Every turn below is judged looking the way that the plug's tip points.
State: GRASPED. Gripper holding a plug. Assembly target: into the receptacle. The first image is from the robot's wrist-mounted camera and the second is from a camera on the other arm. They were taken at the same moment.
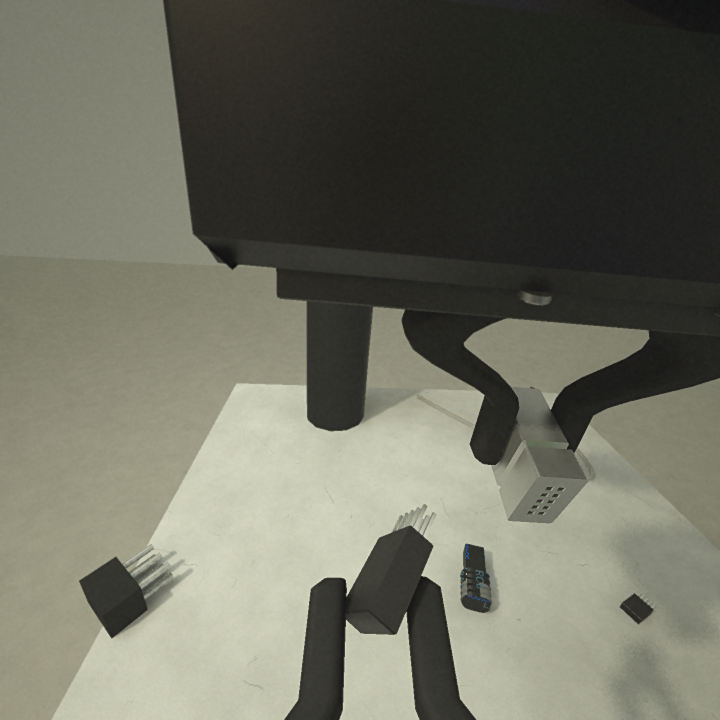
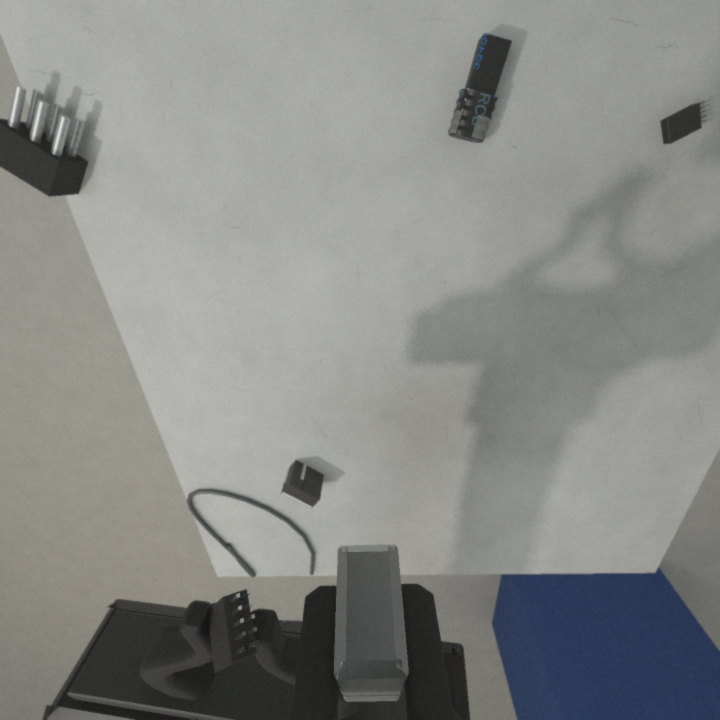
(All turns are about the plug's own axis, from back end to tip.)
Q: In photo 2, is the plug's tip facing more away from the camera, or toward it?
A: Toward
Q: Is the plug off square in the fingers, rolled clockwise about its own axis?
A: Yes
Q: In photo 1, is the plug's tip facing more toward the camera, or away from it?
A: Away
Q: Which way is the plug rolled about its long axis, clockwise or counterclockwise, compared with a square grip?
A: Clockwise
